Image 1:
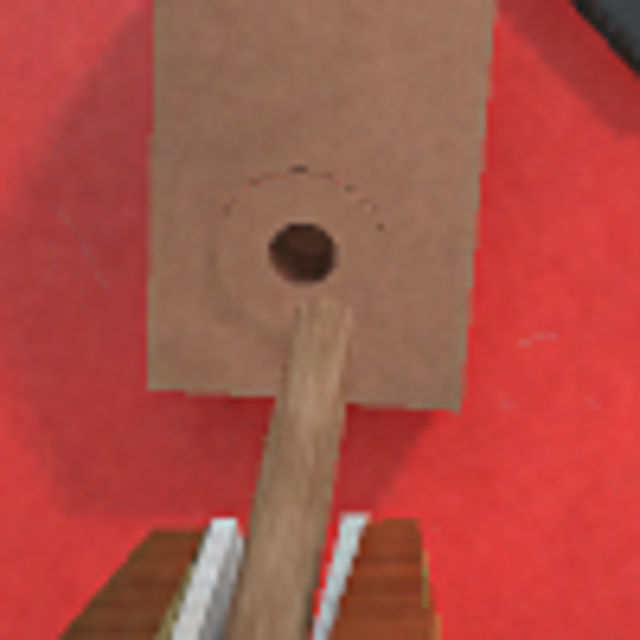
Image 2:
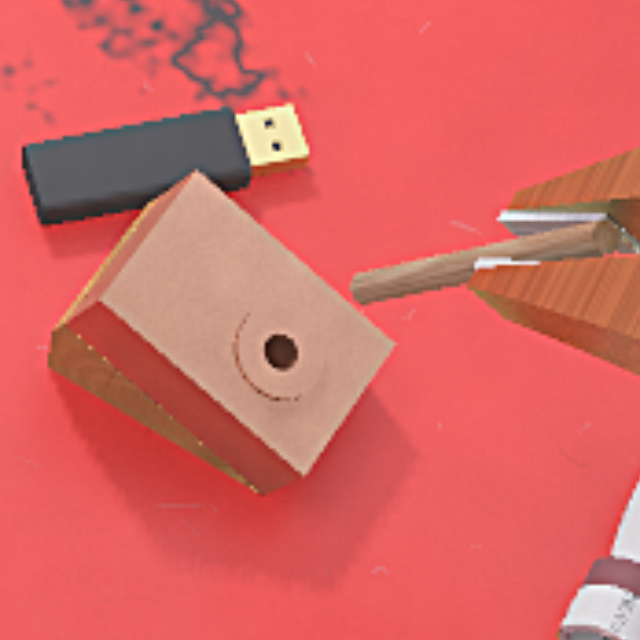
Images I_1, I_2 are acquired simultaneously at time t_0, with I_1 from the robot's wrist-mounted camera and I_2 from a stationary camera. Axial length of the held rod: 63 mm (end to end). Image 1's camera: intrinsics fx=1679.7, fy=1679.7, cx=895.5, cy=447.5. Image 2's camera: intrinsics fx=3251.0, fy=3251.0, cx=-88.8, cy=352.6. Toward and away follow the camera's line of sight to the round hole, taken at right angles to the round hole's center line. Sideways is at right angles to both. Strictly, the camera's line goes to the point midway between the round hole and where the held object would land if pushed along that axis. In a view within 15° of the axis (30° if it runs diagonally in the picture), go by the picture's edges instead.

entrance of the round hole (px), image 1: (302,254)
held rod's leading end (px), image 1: (325,324)
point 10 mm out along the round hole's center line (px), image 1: (295,278)
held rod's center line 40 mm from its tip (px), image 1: (277,584)
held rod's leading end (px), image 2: (363,288)
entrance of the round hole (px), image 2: (281,352)
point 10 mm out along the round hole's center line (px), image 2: (306,337)
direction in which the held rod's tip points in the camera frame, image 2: [-0.48, 0.11, 0.87]
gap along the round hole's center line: 29.1 mm
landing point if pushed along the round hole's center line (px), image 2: (287,332)
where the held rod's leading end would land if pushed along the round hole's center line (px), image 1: (341,248)

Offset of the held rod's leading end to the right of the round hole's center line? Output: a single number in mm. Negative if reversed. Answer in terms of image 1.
+4.0

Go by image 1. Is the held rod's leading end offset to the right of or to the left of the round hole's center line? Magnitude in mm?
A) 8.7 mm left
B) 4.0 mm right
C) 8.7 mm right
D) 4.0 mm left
B

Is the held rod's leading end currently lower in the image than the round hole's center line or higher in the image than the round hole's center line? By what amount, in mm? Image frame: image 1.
higher, 0.4 mm

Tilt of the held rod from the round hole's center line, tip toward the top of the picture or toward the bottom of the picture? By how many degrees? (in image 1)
up, 11 degrees

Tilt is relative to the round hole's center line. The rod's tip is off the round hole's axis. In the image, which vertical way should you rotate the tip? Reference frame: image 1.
Down

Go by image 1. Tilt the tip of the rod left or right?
Left

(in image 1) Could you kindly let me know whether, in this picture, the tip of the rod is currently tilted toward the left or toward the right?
The tip is tilted toward the right.
